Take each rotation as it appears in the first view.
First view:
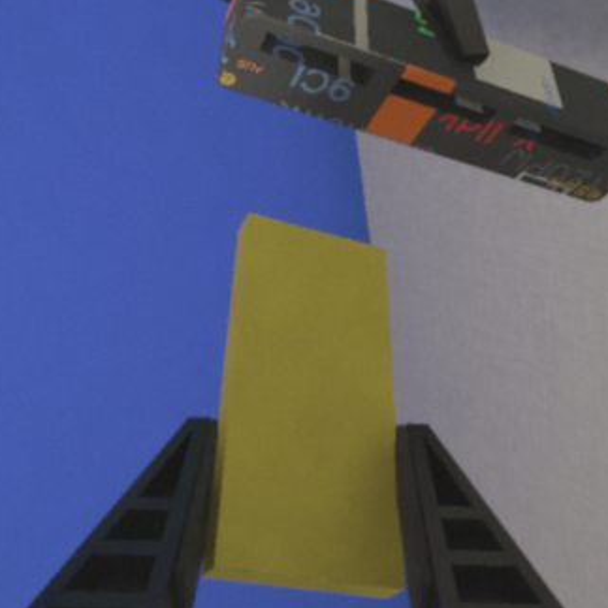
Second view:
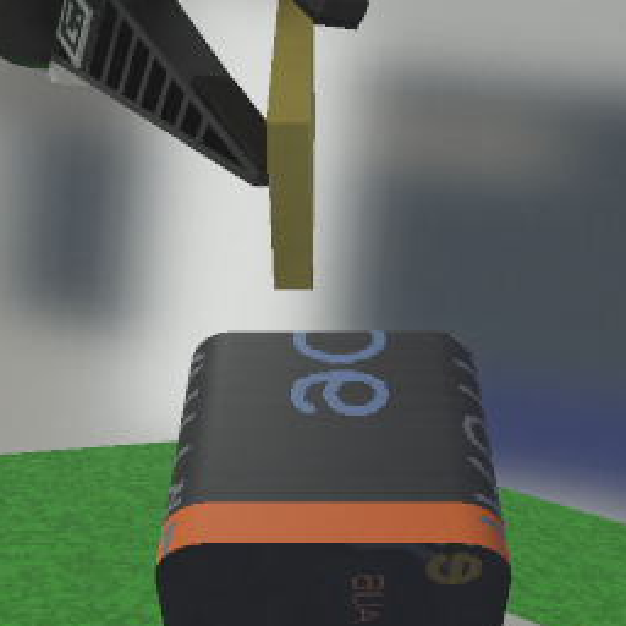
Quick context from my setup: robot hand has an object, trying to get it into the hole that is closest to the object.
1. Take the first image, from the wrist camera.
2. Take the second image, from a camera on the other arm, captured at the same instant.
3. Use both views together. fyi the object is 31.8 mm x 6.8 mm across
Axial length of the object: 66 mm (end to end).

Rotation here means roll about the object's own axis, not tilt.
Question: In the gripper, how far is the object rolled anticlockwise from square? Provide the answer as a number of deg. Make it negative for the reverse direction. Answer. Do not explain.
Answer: -21
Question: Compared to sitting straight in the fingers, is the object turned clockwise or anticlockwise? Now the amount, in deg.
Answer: clockwise, 21°
